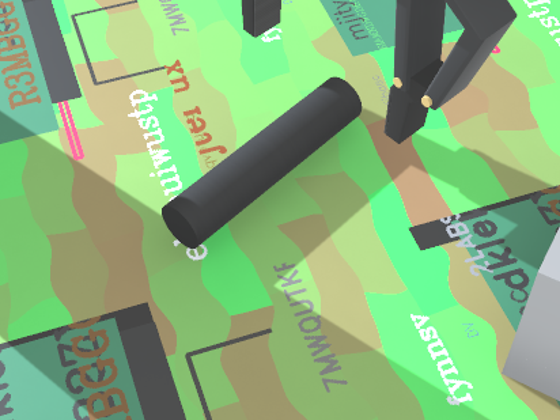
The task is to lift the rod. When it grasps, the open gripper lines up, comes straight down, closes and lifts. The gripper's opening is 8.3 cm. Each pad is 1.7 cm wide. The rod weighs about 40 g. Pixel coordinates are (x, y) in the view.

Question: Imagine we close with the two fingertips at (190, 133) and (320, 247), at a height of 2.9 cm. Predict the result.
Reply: The fingers miss it, and close on air.
